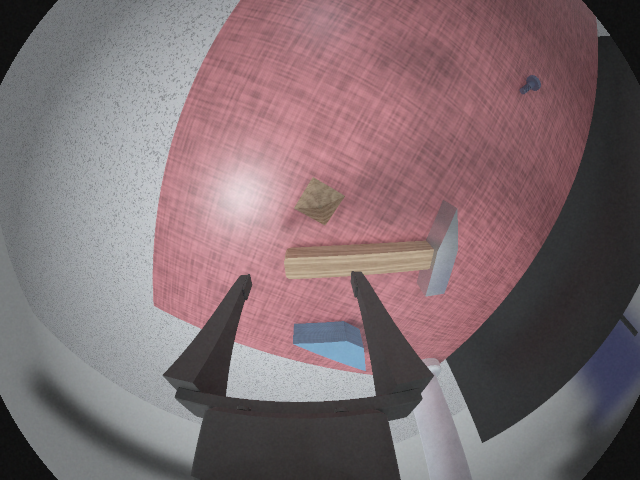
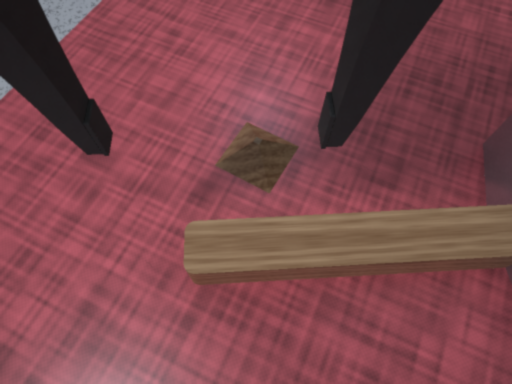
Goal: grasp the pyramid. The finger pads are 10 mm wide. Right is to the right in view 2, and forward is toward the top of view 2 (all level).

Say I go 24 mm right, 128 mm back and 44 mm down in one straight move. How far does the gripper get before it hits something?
About 124 mm
